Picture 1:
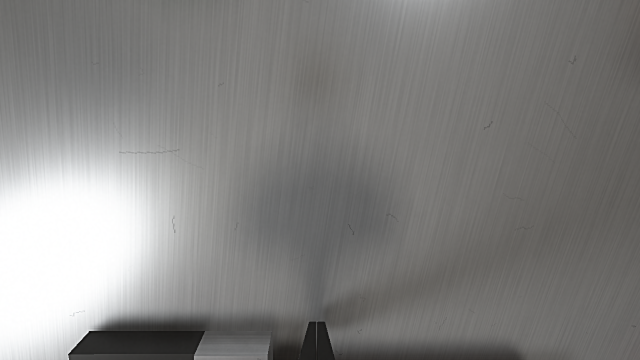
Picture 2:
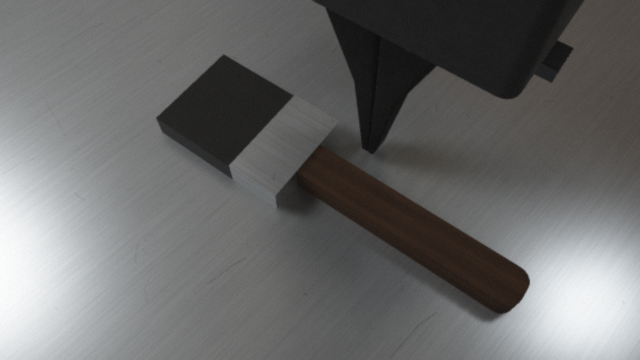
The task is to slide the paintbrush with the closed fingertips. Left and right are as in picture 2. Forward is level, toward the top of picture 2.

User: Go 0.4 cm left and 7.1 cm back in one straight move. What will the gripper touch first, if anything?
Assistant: The paintbrush
